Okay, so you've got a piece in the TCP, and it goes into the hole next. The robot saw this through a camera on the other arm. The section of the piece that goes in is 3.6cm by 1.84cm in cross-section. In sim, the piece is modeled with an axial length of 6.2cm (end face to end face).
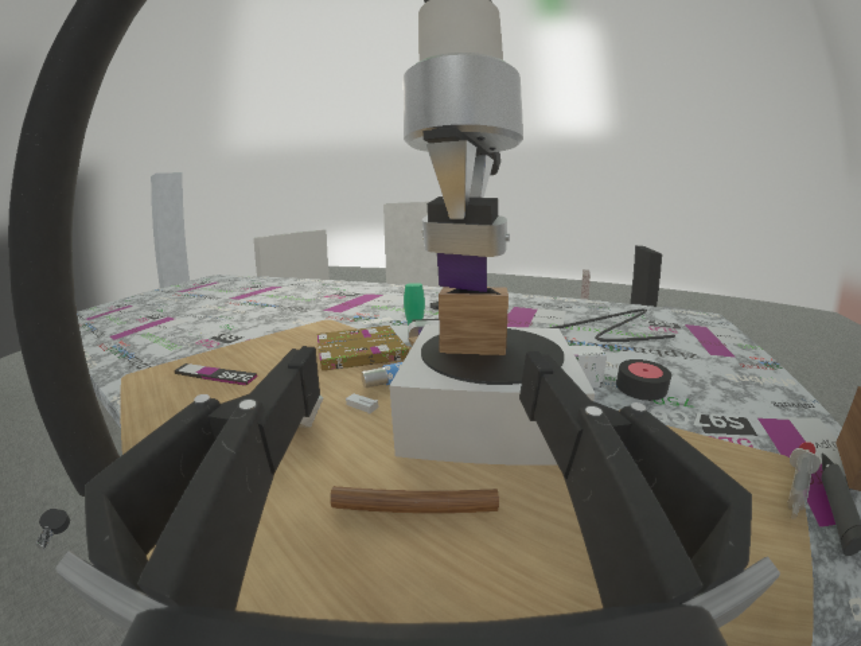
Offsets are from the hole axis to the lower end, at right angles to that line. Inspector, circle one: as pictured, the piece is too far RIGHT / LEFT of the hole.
Left

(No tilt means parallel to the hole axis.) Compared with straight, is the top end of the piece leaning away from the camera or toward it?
Toward

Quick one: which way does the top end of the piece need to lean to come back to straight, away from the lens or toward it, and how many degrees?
Away from the lens, 15°

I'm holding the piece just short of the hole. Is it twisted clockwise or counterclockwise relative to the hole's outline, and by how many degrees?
Clockwise, 13 degrees.

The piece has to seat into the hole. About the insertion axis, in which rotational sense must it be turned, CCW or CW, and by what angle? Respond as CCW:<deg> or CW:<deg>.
CCW:13

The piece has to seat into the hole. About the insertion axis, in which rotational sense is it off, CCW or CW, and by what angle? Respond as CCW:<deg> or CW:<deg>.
CW:13
